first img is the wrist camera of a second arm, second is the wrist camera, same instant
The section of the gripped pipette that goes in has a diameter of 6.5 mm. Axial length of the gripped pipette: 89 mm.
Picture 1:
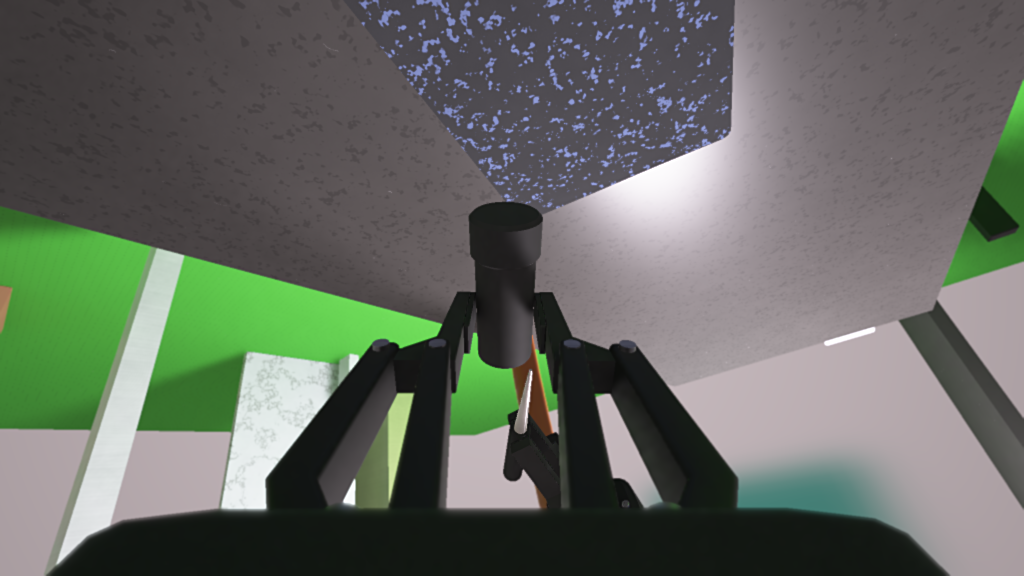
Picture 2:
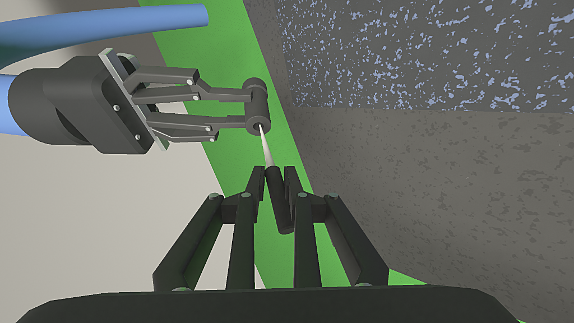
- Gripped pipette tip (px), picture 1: [530, 370]
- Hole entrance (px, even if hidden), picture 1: [504, 351]
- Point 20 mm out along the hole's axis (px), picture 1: [504, 385]
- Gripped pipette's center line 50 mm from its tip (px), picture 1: [519, 434]
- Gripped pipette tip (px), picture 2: [259, 125]
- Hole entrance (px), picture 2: [258, 126]
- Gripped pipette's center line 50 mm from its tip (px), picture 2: [273, 176]
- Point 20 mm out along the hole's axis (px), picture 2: [260, 142]
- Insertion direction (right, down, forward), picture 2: [-0.15, -0.75, 0.64]
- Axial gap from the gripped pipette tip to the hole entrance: 12.3 mm
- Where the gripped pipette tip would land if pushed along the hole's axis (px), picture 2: [258, 115]
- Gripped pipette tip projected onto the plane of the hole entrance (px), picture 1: [531, 348]
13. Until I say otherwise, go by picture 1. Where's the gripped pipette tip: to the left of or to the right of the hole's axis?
Right
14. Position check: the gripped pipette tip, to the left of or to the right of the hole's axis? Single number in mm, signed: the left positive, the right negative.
-11.6
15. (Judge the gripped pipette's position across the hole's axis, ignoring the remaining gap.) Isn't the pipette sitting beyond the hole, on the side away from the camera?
Yes
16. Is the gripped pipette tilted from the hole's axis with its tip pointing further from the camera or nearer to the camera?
Nearer
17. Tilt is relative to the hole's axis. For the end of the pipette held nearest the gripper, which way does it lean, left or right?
left
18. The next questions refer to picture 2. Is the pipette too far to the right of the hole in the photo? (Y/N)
Y
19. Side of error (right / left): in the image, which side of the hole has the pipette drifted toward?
Right
